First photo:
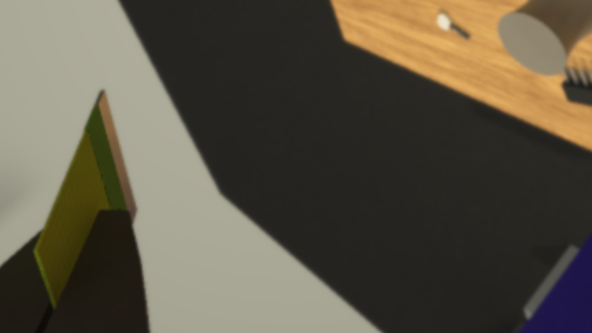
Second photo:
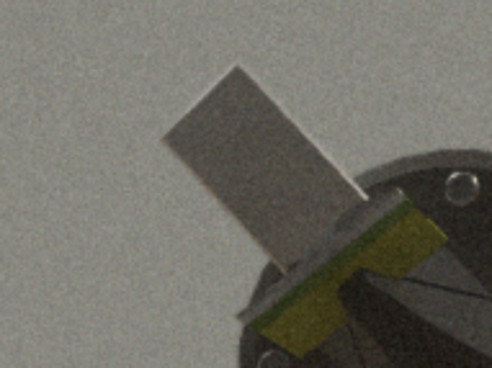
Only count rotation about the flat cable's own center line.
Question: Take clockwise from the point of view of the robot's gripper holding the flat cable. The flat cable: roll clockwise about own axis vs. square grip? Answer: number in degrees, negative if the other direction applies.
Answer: -5.7
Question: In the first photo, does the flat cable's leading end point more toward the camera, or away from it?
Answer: away
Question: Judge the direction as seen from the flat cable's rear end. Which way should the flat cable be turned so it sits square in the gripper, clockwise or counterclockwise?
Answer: clockwise
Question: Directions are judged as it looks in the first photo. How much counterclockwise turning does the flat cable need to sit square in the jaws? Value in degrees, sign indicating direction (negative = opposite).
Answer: -5.7
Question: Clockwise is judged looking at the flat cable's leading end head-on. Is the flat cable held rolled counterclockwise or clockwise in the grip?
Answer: clockwise
